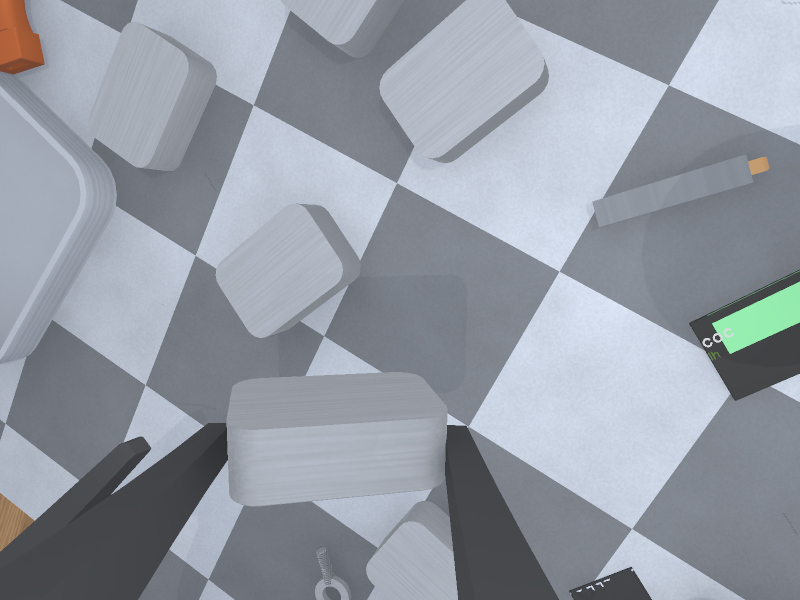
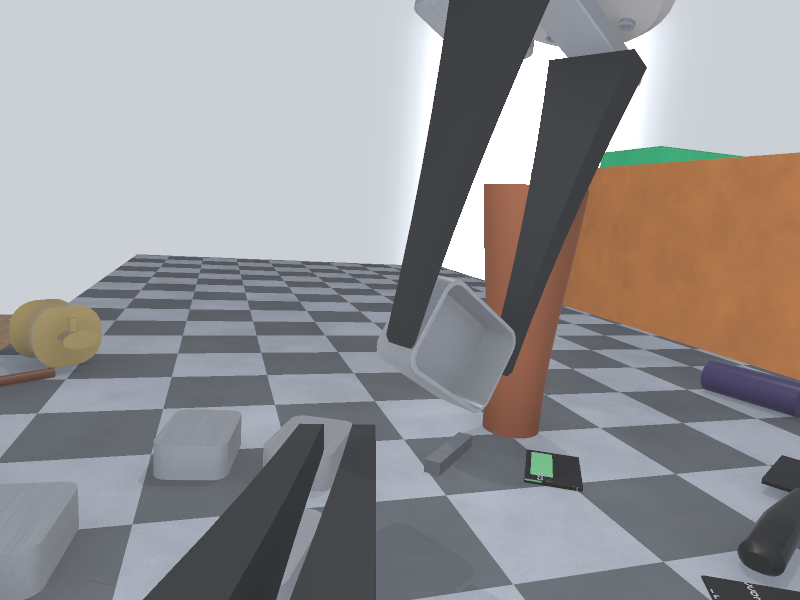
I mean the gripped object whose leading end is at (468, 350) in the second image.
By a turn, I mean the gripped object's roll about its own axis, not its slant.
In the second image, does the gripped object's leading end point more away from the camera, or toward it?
toward

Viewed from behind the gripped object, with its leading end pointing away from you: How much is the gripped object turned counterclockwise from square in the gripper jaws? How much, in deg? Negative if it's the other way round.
14

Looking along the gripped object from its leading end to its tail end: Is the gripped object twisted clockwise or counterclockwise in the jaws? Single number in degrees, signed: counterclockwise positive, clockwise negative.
-14

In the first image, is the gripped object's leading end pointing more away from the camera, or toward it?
away

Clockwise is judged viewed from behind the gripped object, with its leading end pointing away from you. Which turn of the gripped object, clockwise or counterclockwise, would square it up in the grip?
clockwise

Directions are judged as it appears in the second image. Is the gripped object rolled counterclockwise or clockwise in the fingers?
clockwise
